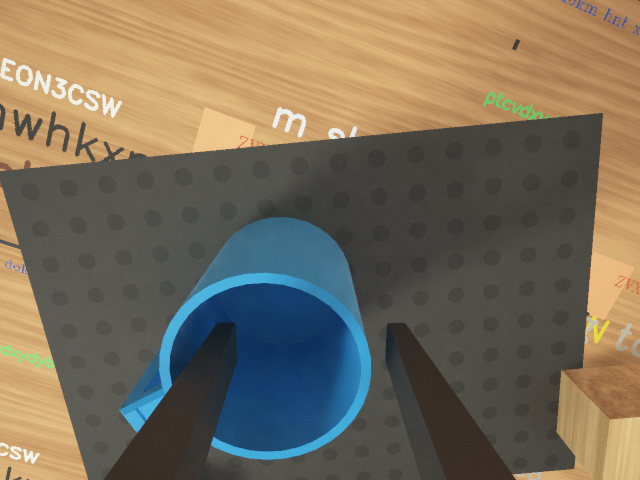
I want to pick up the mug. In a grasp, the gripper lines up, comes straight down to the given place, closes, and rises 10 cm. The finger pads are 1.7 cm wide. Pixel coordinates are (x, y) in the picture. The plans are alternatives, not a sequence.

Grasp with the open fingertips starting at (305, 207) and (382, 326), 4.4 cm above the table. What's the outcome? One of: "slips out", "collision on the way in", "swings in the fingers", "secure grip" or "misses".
slips out

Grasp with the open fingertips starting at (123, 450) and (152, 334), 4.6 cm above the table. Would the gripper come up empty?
Yes

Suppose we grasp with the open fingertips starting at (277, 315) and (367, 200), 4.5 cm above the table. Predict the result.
It's held firmly, and lifts cleanly.

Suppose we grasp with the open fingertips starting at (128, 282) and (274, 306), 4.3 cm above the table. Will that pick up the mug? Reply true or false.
true

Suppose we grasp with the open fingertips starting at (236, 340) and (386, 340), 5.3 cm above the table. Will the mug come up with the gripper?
Yes

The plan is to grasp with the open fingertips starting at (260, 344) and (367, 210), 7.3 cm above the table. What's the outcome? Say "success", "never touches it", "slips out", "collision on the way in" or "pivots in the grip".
success

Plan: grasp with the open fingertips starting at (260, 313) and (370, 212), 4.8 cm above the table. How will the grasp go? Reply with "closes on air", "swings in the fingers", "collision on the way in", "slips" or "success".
success
